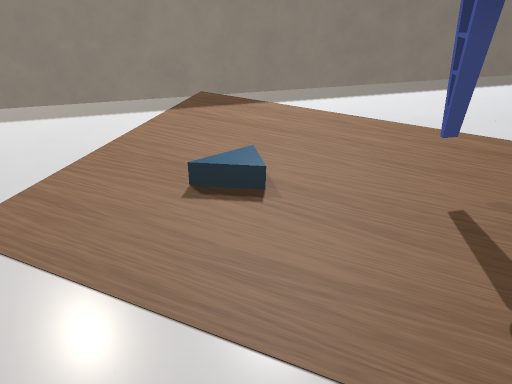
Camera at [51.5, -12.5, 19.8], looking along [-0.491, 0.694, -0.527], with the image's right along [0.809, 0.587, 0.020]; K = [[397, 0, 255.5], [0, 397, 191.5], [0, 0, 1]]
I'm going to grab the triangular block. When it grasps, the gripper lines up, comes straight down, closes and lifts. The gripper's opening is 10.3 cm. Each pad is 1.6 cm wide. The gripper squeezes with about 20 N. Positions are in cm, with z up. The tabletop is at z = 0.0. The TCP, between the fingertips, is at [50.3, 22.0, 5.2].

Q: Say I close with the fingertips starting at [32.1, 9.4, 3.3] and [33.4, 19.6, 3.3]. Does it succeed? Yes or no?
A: No
